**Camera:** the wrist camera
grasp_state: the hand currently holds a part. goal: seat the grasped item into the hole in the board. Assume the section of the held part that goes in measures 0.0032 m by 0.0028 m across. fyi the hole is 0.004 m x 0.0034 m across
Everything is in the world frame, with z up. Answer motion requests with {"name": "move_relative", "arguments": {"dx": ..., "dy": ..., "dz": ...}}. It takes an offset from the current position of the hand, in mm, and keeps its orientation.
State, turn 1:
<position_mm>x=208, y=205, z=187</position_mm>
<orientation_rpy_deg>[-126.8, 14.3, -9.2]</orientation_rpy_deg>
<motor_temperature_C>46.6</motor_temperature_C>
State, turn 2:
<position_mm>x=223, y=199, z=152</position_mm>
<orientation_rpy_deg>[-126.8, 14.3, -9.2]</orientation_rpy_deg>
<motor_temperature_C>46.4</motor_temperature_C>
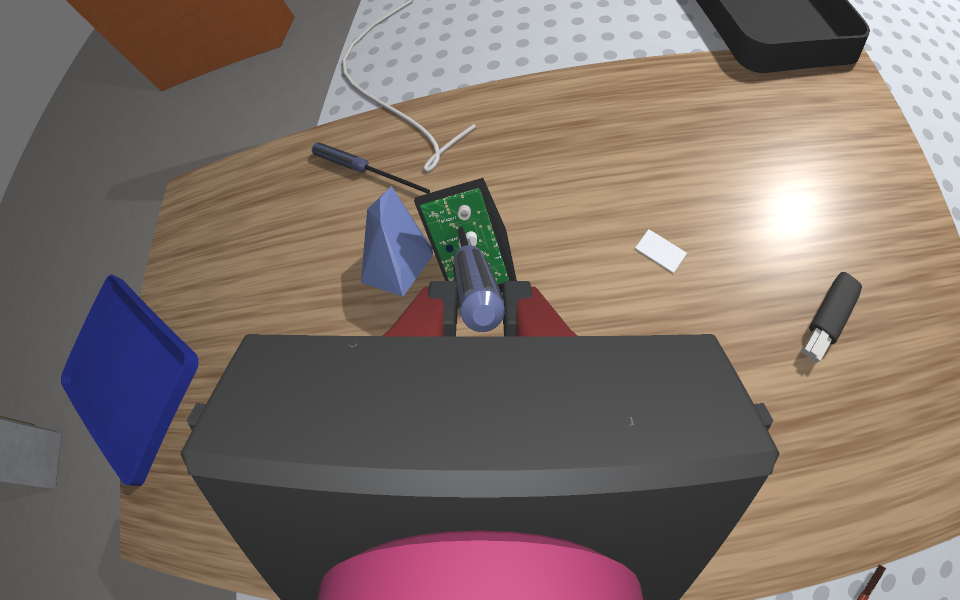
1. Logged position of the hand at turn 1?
x=208, y=205, z=187
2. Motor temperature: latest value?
46.4 C
